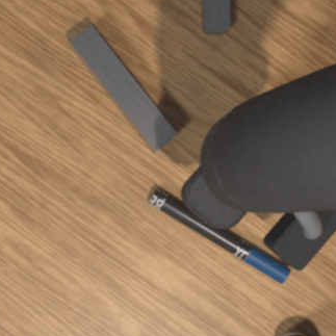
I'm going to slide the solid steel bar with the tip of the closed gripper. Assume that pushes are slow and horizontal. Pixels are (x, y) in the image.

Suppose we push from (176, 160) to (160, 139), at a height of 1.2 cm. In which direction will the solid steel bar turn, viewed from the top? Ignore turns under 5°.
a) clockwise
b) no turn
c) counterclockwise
b
